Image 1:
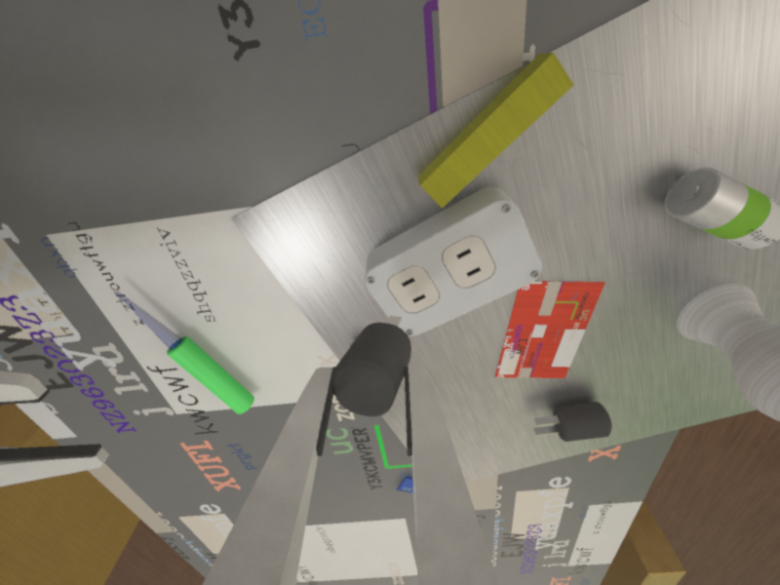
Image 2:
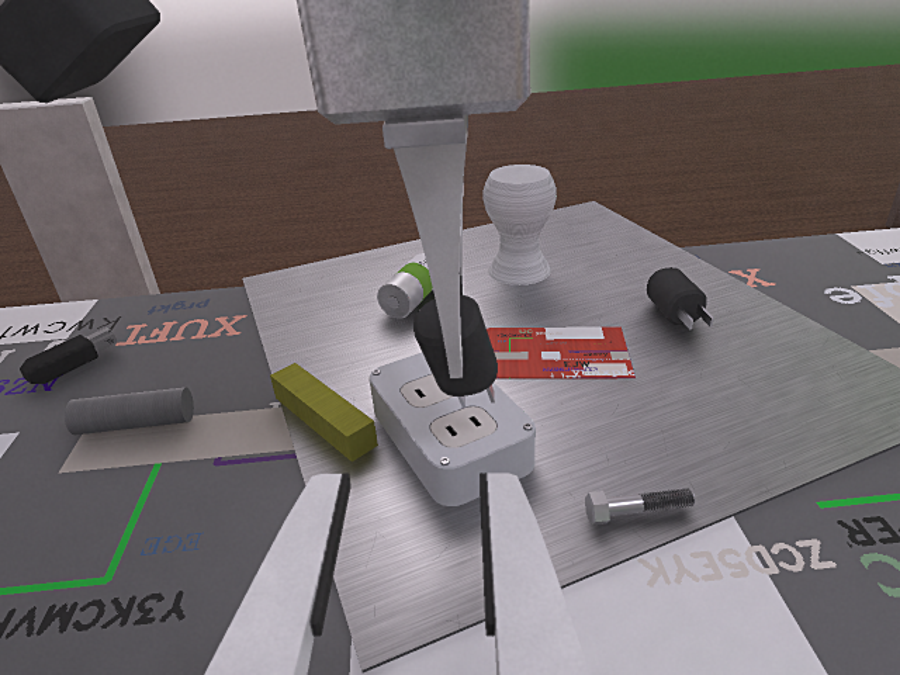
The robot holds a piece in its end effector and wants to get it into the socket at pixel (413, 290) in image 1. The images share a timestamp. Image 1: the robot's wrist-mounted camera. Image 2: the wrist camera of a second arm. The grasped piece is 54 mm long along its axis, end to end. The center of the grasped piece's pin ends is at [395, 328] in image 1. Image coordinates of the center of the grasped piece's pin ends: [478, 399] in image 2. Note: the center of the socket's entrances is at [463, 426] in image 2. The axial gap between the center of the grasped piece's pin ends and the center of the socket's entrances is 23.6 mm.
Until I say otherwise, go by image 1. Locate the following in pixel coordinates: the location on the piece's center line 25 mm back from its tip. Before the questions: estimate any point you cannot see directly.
[382, 353]
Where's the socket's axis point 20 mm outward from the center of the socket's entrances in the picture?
[416, 311]
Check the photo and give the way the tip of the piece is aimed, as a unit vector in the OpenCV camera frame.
[0.26, -0.35, 0.90]
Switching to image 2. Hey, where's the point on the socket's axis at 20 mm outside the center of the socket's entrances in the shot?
[461, 391]
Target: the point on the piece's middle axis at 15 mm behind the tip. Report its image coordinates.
[470, 378]
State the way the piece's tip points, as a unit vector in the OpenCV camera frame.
[0.26, 0.65, 0.72]
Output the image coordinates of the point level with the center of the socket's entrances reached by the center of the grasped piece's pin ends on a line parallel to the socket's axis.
[480, 441]
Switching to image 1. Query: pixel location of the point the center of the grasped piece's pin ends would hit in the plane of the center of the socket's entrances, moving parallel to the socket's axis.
[395, 302]
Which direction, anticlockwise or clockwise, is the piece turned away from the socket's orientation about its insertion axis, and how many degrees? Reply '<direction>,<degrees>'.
clockwise,30
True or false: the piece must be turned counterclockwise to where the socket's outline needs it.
True
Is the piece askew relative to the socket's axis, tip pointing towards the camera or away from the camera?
Away
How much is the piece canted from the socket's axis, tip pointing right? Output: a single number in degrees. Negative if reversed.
14
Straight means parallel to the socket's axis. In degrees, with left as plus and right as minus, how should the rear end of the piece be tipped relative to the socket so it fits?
-14°
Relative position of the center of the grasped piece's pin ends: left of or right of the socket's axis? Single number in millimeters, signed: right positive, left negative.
-11
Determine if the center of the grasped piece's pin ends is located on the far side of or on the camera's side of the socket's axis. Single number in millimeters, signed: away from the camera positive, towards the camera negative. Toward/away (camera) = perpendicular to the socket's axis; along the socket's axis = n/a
7
